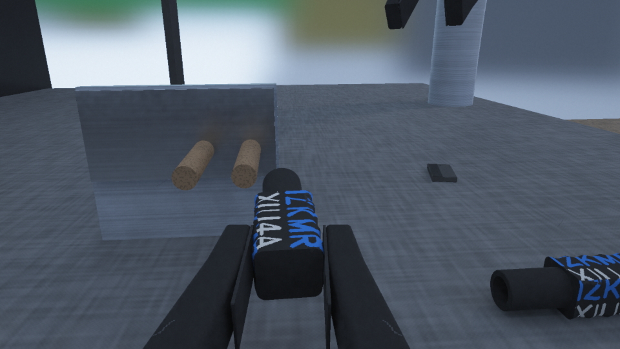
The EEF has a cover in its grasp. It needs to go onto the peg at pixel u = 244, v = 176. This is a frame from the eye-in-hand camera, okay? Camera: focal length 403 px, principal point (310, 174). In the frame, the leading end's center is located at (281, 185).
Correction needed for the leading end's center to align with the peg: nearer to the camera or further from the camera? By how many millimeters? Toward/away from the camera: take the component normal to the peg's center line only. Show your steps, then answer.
Leading end at (281, 185), peg at (244, 176)
Gap along the axis ≈ 1.9 mm
Pushed straight on, it lands at (281, 183)
Its miss has a component of 3.6 px further from the camera
Scale that way ≈ 2.25 px/mm
Offset = 3.6 / 2.25 = 1.6 mm
Final answer: 1.6 mm nearer
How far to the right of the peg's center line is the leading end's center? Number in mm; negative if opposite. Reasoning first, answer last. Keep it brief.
Leading end at (281, 185), peg at (244, 176)
Gap along the axis ≈ 1.9 mm
Pushed straight on, it lands at (281, 183)
Its miss has a component of 38.1 px to the right
Scale that way ≈ 2.38 px/mm
Offset = 38.1 / 2.38 = 16.0 mm
Final answer: +16.0
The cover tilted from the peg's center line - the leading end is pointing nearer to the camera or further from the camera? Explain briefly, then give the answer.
If it were straight, the cover would be seen about 19° from end-on
It's seen about 25° from end-on
Its tail end leans 25 - 19 = 6° further from the camera, so its leading end points nearer to the camera
Final answer: Nearer
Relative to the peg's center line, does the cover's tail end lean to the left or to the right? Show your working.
Leading end at (281, 185)
50 mm back along its center line: (287, 254)
If it were straight, that would be at (283, 239)
The difference has a component of 5.6 px to the right
At about 3.27 px/mm, that's 5.6 / 3.27 = 1.7 mm
Its tail end leans asin(1.7 / 50) = 2° that way, so its leading end points to the left
Final answer: Right
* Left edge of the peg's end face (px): (231, 175)
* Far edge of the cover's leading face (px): (279, 201)
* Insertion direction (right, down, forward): [-0.08, -0.30, 0.95]
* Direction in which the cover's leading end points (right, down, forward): [-0.10, -0.40, 0.91]
